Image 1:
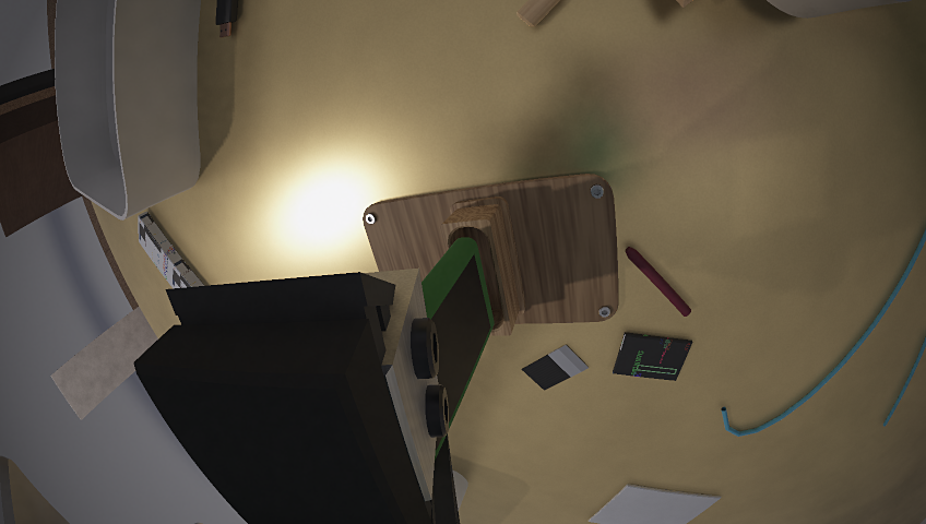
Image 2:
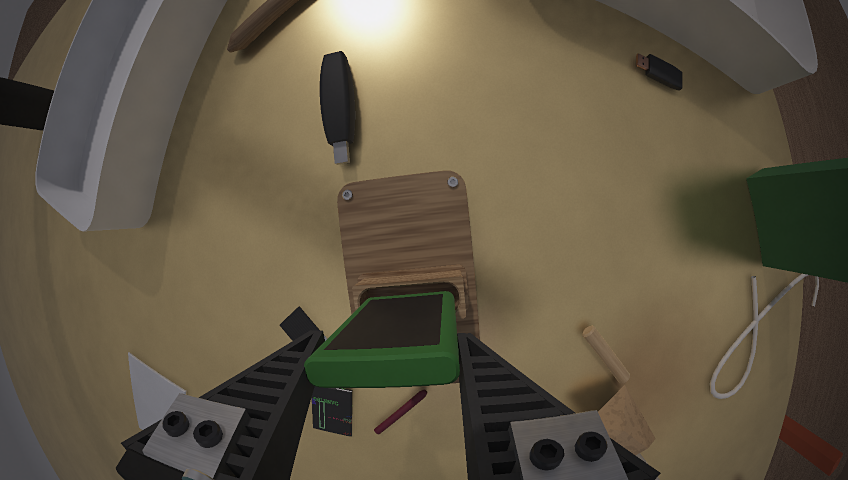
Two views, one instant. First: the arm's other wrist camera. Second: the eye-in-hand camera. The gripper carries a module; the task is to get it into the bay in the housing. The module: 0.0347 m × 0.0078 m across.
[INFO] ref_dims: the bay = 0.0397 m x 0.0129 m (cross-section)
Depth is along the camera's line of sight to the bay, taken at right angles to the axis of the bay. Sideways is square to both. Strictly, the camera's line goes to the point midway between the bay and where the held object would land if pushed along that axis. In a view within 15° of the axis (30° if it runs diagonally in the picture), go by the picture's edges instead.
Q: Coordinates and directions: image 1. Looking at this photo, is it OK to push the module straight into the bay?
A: Yes. It's lined up and straight, so slide it straight in.

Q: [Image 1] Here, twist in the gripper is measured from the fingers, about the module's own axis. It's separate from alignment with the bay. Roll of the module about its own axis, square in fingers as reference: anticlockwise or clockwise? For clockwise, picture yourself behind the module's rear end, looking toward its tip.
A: anticlockwise

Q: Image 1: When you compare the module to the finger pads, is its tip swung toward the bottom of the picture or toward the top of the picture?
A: up
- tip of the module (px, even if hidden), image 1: [475, 285]
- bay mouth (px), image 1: [477, 283]
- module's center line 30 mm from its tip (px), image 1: [443, 342]
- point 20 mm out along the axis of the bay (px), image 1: [458, 317]
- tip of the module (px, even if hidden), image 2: [409, 303]
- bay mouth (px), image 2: [408, 302]
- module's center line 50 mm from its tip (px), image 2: [385, 355]
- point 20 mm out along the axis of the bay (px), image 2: [401, 317]
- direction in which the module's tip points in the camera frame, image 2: [0.07, -0.07, 1.00]
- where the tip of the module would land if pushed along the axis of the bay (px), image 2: [409, 302]
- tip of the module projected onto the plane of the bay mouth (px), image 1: [477, 281]

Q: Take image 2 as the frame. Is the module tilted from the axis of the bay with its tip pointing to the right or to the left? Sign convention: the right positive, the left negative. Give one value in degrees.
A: 0
